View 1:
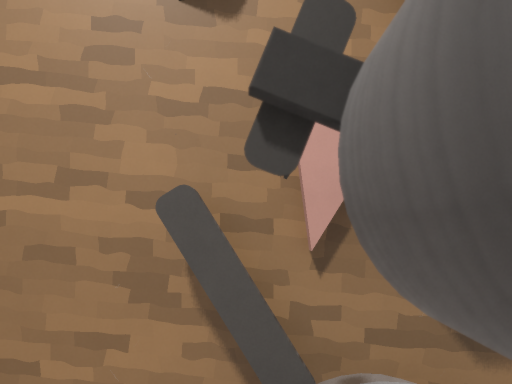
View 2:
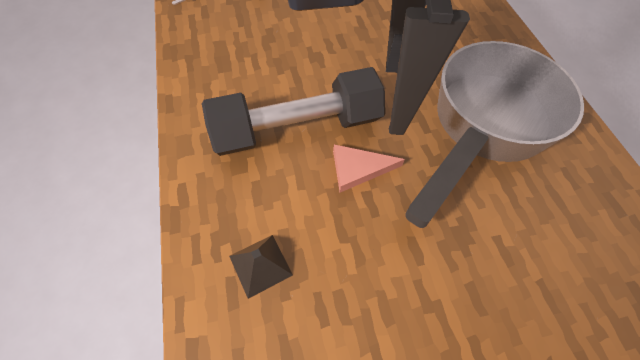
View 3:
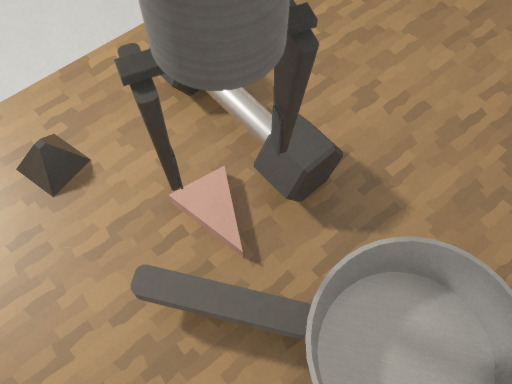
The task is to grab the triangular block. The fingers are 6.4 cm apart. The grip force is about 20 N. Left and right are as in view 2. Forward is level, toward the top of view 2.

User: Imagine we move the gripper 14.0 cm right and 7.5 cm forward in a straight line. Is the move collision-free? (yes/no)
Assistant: yes
